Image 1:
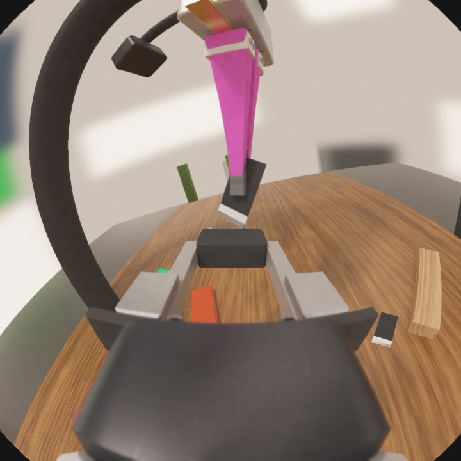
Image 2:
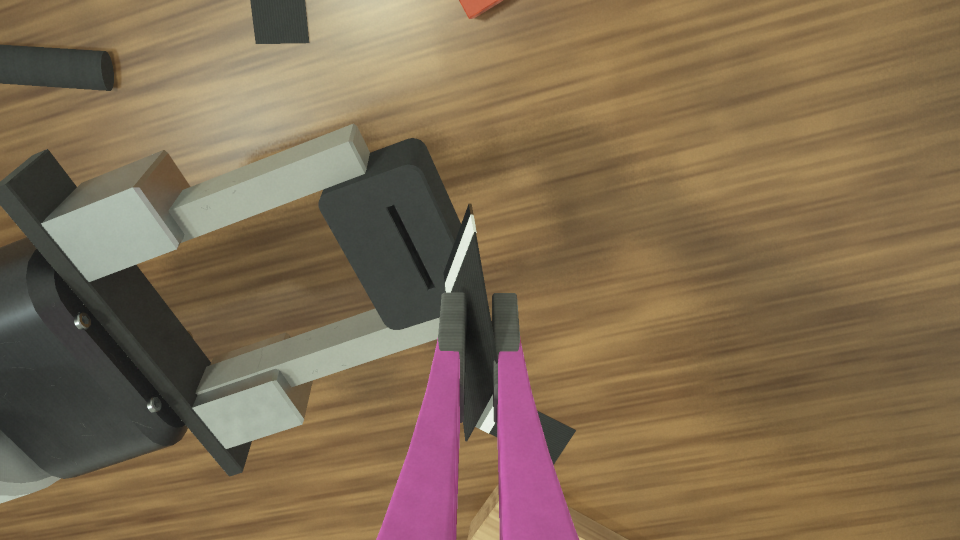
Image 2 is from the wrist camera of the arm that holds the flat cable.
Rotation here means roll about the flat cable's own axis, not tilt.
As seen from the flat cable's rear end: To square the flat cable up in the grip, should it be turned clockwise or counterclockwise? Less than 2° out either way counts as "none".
counterclockwise
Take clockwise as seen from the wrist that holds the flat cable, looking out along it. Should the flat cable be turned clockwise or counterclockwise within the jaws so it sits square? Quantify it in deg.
15.6° counterclockwise
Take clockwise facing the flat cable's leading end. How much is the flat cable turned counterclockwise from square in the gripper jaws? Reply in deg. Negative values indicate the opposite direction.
15.6
